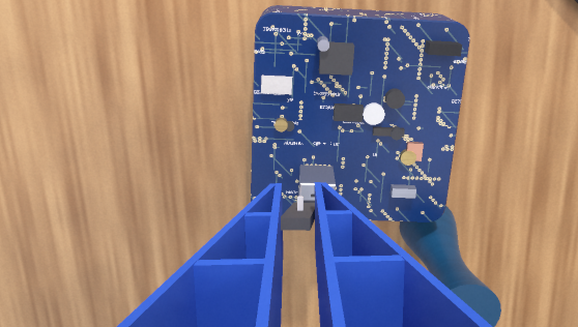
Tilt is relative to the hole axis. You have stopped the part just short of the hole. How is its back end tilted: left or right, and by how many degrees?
Left, 5°

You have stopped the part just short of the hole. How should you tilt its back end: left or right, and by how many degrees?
Right, 5°

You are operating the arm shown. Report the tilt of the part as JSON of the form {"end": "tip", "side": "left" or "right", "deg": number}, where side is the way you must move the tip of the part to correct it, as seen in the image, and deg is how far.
{"end": "tip", "side": "left", "deg": 5}

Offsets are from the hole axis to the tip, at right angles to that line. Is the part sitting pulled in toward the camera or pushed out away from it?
Pulled in toward the camera, 5 mm.

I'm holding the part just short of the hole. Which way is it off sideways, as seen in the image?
Left.

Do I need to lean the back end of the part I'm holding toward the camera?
No.

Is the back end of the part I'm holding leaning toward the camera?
Yes.

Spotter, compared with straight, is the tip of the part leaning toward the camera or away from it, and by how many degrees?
Away from the camera, 23°
